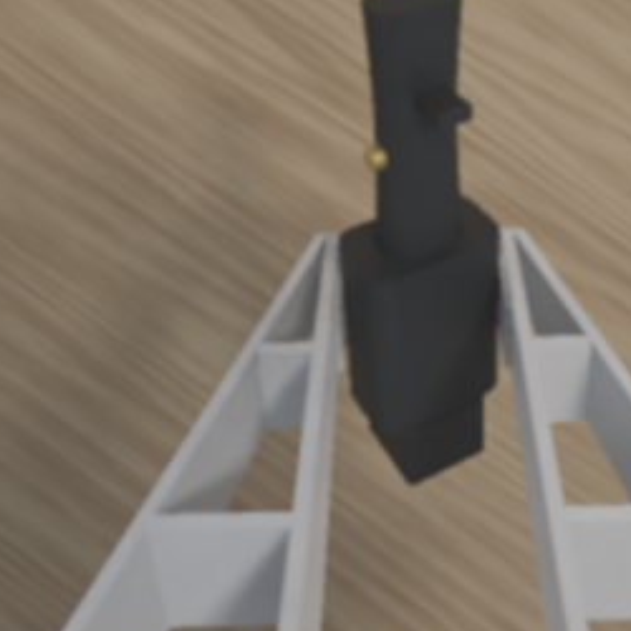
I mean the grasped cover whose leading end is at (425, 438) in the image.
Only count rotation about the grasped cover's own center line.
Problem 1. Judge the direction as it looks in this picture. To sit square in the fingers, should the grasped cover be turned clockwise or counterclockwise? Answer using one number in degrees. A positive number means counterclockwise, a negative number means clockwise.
-29
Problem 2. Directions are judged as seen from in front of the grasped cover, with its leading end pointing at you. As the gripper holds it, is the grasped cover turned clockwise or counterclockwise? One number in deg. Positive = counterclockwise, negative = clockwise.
-29
